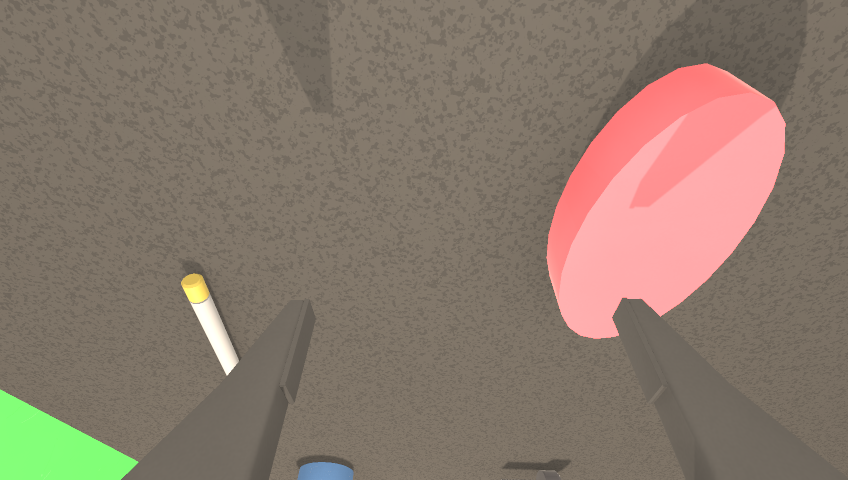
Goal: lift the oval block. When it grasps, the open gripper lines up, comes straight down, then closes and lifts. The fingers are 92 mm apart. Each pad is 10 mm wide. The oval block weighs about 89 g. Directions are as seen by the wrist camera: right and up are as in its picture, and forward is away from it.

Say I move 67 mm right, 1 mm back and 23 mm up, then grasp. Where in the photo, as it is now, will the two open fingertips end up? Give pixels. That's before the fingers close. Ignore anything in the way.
(531, 231) and (840, 229)

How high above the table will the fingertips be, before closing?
28 mm

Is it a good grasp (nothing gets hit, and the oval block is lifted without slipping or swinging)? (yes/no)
no
